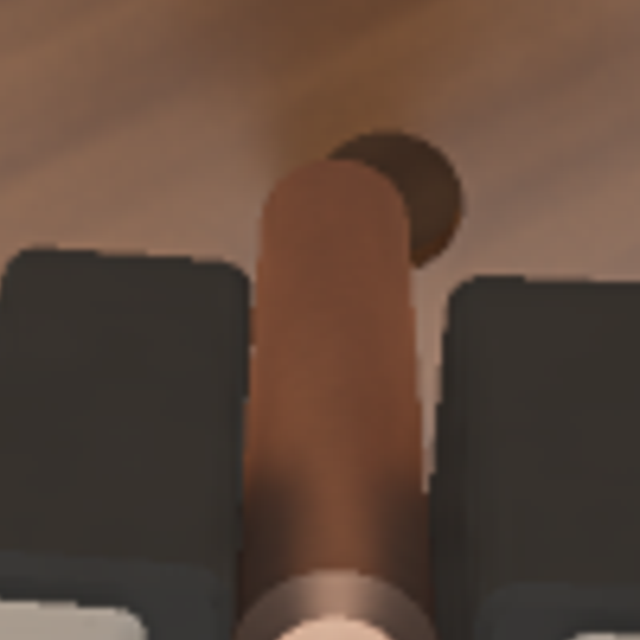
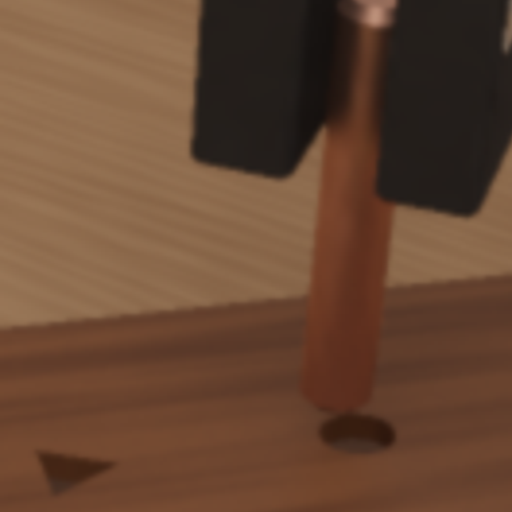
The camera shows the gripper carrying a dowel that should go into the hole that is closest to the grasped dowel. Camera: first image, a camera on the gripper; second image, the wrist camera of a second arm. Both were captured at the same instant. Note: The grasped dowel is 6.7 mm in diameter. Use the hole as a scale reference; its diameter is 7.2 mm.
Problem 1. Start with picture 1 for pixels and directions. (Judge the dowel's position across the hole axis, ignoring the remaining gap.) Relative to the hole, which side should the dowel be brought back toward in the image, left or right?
Right
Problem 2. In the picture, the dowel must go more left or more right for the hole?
More right
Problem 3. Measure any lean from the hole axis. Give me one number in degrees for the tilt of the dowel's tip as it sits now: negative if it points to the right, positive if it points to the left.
+3°
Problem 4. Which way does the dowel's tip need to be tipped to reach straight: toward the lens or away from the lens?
Away from the lens, by 2°.
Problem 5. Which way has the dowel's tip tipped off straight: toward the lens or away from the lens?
Toward the lens, by 2°.
